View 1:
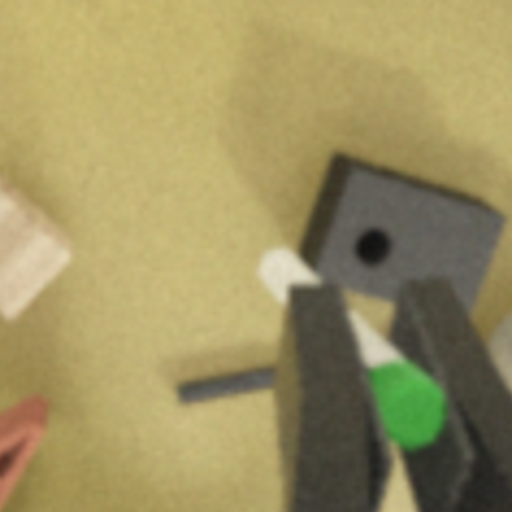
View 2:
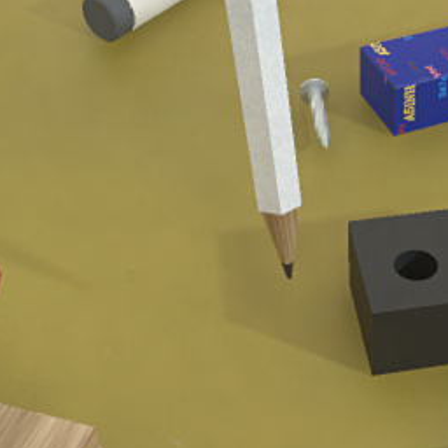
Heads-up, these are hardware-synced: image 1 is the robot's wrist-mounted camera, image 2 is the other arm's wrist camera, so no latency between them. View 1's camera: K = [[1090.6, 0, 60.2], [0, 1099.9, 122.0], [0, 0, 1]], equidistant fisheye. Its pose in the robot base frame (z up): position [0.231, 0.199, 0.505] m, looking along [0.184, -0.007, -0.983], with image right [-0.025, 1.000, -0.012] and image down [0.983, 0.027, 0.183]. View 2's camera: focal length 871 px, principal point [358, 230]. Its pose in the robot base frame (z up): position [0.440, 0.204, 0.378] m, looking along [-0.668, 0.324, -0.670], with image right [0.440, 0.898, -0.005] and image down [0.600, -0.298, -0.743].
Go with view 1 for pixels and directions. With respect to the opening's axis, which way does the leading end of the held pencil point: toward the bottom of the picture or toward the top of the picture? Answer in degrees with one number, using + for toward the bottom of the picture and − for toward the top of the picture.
7
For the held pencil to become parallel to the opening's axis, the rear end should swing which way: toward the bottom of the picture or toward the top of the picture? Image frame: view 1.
down
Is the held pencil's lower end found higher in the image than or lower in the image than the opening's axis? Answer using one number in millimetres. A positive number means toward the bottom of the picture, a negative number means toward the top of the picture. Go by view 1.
-2
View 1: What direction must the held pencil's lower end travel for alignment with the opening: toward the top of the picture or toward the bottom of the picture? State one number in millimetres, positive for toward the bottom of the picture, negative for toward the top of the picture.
2
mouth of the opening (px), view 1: [373, 247]
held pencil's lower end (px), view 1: [263, 253]
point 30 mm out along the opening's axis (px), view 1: [405, 283]
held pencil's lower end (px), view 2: [289, 277]
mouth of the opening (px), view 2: [415, 265]
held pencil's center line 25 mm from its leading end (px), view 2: [276, 181]
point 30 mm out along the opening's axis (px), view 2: [421, 164]
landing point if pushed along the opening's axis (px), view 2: [291, 306]
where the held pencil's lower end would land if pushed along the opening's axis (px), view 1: [258, 242]
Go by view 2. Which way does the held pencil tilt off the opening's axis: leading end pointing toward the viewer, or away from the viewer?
toward
